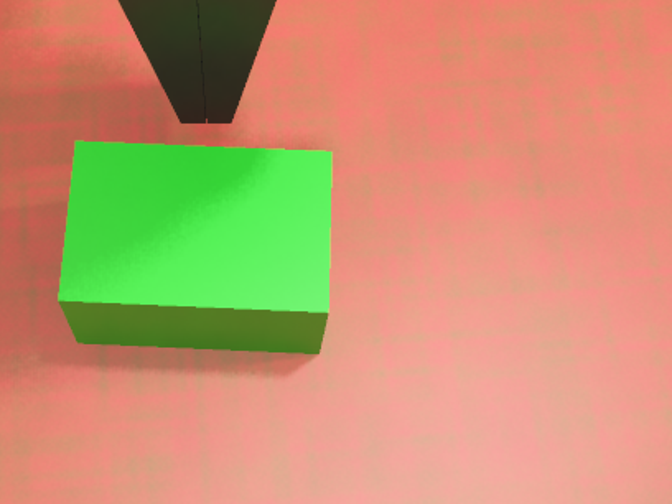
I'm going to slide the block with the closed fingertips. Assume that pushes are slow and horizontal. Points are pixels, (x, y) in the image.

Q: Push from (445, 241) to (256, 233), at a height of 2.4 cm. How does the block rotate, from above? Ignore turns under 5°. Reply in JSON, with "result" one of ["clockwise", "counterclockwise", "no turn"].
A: {"result": "no turn"}
